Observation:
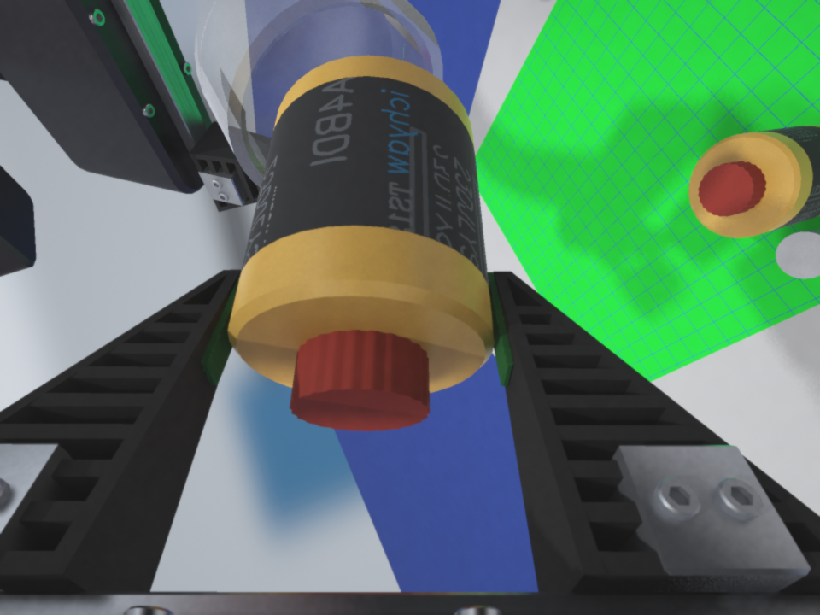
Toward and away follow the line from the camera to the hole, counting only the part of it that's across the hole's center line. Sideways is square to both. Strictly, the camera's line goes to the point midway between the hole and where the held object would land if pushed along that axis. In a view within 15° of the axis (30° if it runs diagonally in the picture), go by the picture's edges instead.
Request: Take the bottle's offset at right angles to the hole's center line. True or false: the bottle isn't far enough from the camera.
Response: True
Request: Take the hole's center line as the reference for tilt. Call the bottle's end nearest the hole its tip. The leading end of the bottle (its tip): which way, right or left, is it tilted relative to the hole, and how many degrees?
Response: Right, 26°
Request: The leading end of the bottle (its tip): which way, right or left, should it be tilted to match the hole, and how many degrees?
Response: Left, 26°
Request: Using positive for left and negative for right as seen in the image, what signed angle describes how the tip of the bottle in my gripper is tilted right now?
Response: -26°
